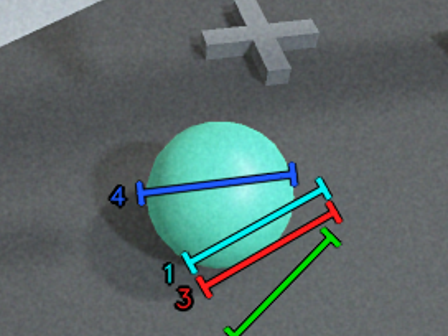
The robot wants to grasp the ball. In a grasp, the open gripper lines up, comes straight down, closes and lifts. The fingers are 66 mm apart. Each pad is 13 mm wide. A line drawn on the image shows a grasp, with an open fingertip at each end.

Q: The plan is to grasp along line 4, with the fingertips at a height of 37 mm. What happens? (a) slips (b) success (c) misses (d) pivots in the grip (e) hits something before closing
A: b
